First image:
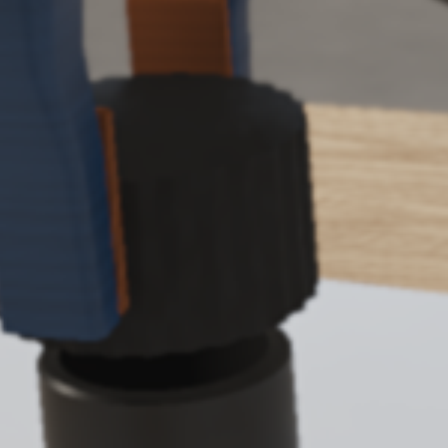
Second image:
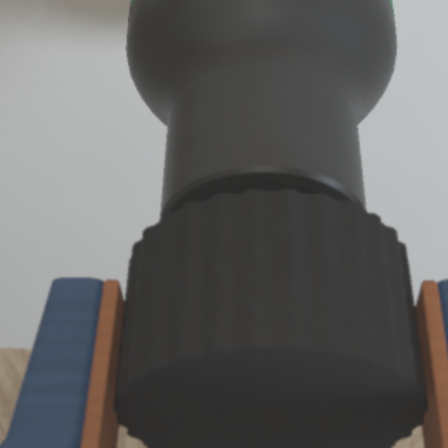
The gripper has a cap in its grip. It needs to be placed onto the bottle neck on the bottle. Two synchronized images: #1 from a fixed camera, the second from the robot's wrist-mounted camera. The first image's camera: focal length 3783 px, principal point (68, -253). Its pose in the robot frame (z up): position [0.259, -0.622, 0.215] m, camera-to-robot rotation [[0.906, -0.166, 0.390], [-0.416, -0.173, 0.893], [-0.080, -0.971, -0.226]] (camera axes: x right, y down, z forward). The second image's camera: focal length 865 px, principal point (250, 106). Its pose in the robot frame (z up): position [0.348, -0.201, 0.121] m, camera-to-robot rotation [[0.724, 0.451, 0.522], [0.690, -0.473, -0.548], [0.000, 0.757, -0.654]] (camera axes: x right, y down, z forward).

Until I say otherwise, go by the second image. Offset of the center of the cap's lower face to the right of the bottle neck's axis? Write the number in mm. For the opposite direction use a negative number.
0.6

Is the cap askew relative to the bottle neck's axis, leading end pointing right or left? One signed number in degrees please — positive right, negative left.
0.0

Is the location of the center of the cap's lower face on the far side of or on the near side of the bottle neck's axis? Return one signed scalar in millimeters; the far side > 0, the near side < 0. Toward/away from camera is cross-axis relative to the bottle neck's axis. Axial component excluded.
-0.7

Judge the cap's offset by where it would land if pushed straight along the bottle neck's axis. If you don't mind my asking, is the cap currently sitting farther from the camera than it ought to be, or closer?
closer
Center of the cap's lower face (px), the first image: (155, 292)
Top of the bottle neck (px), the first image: (164, 349)
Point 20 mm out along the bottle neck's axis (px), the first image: (150, 174)
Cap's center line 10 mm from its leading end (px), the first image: (147, 205)
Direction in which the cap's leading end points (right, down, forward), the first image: [0.08, 0.97, 0.22]
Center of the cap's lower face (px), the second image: (268, 269)
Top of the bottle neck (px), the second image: (263, 231)
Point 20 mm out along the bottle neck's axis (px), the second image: (265, 374)
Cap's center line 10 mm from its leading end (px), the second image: (269, 342)
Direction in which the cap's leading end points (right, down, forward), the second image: [0.00, -0.75, 0.66]
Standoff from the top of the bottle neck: 6.3 mm
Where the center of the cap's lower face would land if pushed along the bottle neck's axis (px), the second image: (267, 228)
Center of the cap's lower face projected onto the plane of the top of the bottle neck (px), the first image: (159, 346)
